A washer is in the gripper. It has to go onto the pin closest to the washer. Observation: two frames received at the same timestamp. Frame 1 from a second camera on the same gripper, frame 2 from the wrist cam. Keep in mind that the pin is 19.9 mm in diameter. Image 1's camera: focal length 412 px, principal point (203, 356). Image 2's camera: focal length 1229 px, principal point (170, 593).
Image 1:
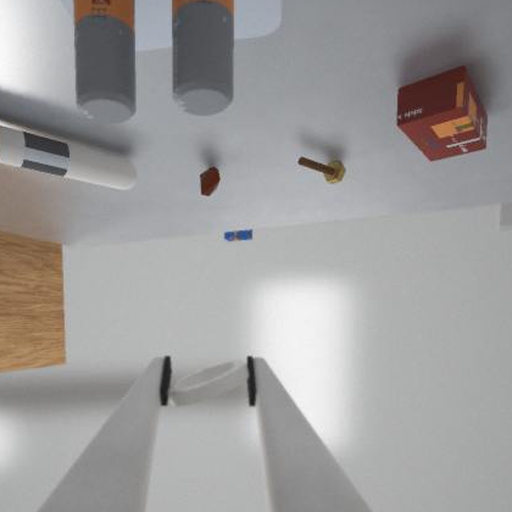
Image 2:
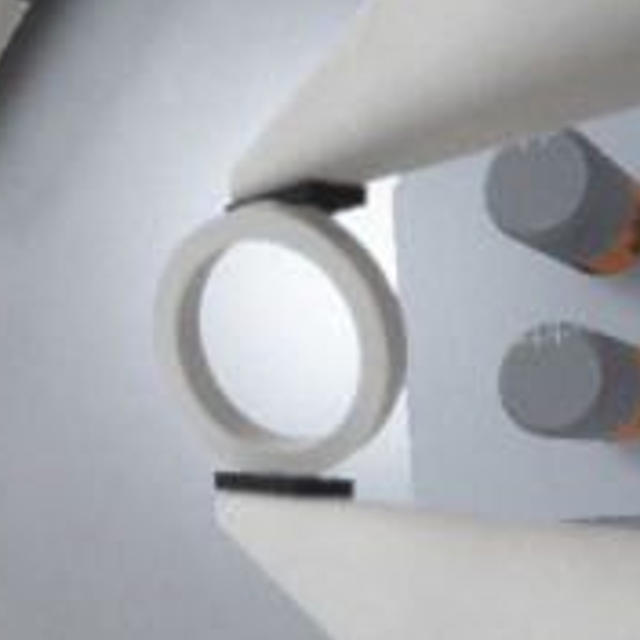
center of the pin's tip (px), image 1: (203, 103)
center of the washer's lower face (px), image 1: (205, 375)
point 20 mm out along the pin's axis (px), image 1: (203, 166)
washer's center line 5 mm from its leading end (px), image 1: (210, 388)
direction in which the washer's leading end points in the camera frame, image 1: [-0.35, -0.92, -0.14]
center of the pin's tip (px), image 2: (551, 379)
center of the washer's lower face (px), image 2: (286, 337)
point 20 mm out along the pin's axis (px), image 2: (516, 372)
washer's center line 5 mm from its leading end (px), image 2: (263, 350)
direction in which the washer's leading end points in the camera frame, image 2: [0.57, -0.42, 0.70]
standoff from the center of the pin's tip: 90.1 mm
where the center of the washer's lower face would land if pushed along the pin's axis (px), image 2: (525, 381)
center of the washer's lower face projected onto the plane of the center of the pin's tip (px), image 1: (204, 110)
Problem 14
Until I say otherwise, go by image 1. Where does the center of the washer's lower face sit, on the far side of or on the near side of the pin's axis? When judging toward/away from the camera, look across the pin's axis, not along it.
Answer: far side
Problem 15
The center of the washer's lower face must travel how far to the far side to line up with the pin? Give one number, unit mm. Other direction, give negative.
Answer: -4.4
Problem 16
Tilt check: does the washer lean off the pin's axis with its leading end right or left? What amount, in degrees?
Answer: 20.6 deg left
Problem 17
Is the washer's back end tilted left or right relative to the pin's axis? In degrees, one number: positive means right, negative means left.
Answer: 20.6
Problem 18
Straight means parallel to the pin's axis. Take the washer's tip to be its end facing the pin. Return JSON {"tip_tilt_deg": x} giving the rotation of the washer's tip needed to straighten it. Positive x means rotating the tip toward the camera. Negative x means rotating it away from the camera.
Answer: {"tip_tilt_deg": -3.6}
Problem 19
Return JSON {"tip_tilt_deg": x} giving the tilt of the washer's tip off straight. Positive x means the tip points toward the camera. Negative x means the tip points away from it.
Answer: {"tip_tilt_deg": 3.6}
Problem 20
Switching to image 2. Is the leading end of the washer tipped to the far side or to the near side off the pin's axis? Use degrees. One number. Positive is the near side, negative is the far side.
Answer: 0.3
